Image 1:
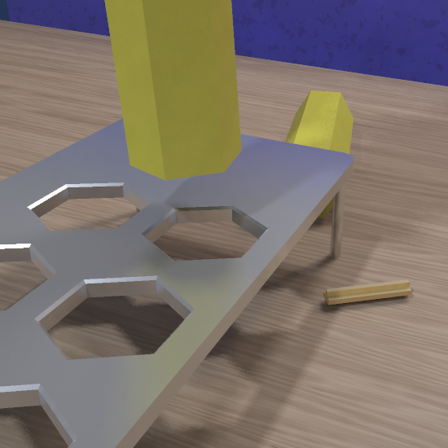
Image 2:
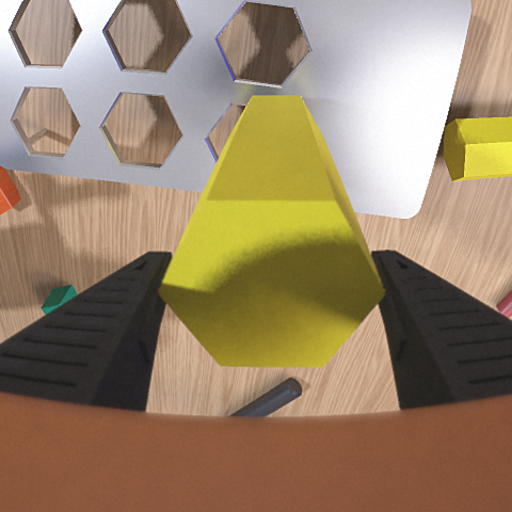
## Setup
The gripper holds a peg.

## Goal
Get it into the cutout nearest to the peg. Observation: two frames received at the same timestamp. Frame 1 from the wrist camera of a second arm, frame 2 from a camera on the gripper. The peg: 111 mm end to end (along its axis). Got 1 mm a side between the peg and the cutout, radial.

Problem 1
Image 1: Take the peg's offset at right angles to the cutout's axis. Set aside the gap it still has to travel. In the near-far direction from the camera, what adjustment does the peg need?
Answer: Move it nearer the camera.

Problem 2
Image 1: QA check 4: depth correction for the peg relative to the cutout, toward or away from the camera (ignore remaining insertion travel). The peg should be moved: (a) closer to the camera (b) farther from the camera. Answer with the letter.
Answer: a

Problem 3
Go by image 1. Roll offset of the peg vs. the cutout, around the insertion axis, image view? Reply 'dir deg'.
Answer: ccw 8

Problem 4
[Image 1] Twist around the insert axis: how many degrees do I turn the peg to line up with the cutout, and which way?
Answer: 8°, clockwise

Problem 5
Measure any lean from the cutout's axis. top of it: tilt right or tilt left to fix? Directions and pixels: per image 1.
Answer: right

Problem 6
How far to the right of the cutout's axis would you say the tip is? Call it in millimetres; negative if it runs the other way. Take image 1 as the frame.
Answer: -5.3
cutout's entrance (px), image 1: (205, 231)
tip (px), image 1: (187, 157)
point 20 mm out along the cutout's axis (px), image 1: (204, 176)
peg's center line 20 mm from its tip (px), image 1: (180, 99)
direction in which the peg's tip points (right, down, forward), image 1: [0.02, 0.88, 0.48]
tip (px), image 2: (276, 135)
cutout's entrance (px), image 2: (250, 144)
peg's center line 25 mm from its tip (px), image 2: (275, 151)
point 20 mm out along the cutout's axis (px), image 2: (247, 159)
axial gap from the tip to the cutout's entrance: 20.3 mm
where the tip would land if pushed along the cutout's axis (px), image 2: (276, 122)
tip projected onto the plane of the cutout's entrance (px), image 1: (189, 211)

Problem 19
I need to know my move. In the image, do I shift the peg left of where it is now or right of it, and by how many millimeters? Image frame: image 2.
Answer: Left of it, 10.8 mm

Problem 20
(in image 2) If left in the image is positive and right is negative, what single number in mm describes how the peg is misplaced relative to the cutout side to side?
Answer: -10.8 mm
